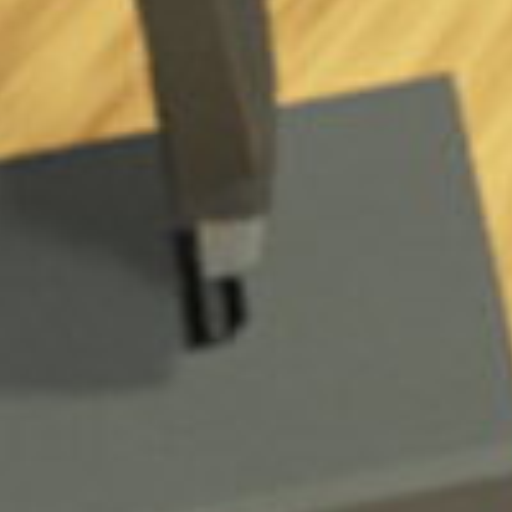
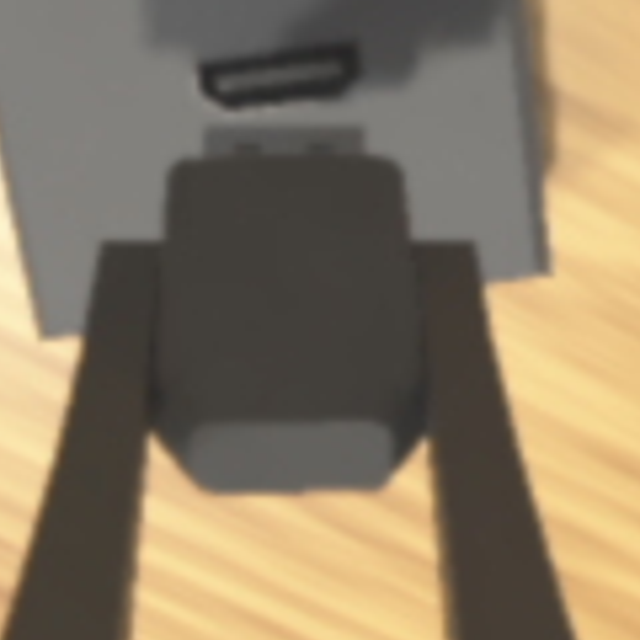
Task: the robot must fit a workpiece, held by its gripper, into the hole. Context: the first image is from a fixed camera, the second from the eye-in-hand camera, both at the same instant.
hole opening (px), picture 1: (209, 284)
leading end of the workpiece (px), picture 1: (234, 219)
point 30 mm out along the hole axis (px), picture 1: (153, 36)
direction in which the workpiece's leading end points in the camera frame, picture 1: [-0.02, 0.73, 0.68]
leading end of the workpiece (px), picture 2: (284, 147)
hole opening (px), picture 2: (278, 79)
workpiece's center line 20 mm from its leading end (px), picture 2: (286, 266)
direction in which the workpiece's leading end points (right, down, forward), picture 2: [-0.01, -0.53, 0.85]
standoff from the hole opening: 7 mm
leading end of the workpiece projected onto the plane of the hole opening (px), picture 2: (284, 112)
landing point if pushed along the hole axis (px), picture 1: (247, 277)

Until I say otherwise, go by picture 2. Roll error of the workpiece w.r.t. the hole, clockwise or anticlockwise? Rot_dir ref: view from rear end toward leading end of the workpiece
clockwise

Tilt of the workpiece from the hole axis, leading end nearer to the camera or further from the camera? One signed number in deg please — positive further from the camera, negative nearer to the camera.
-3

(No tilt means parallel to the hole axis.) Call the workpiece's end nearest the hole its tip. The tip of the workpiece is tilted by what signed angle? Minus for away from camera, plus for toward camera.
+3°

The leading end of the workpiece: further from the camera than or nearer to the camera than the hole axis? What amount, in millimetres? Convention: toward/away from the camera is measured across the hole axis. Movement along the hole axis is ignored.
3 mm further

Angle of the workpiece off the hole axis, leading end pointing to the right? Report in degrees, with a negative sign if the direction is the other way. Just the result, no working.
-1

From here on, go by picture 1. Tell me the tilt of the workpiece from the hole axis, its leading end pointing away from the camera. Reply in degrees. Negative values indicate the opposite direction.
0
